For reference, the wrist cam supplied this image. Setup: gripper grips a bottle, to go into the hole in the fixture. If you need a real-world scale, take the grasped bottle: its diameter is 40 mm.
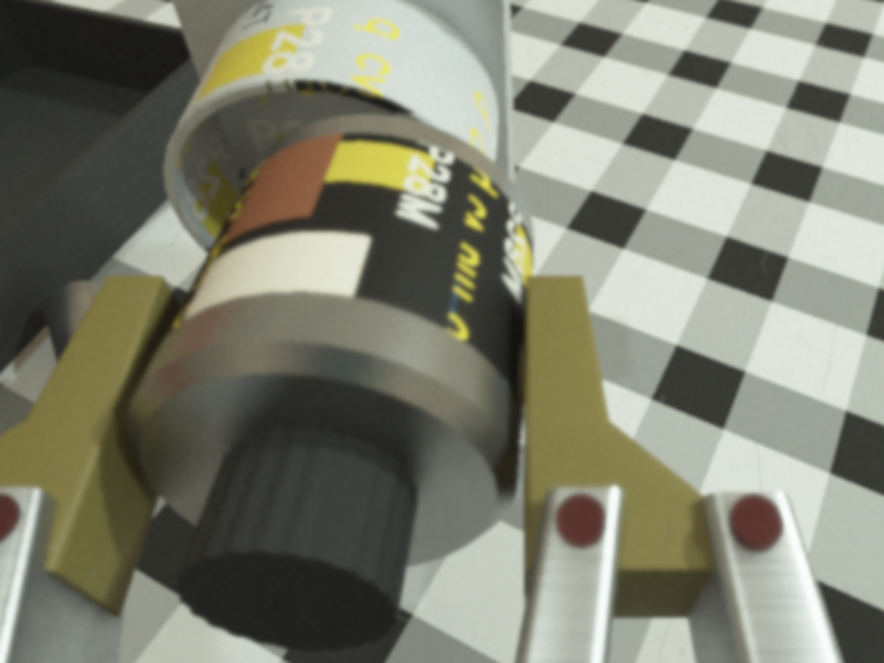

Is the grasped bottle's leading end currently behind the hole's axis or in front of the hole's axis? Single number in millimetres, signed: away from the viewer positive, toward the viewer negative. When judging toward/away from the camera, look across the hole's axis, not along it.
-6.1

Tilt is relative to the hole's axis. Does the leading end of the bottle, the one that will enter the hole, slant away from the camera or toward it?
away

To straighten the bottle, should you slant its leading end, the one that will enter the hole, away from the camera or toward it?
toward

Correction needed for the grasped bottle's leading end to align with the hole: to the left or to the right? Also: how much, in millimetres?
9.1 mm left

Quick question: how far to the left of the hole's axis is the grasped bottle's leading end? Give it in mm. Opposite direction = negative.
-9.1

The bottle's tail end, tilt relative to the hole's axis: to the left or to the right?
left

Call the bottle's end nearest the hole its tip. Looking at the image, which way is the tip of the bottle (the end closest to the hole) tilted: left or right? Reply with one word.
right

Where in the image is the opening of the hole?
(329, 212)

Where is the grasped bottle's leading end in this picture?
(392, 227)

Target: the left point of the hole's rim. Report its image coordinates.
(175, 175)

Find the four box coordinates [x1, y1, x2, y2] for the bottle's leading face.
[263, 119, 520, 315]

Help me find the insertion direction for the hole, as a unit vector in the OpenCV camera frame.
[0.02, -0.71, 0.70]

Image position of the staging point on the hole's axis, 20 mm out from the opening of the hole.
(298, 320)

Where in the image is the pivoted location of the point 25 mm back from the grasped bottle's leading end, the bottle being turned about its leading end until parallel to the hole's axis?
(361, 379)

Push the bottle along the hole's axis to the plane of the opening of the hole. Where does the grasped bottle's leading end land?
(398, 198)
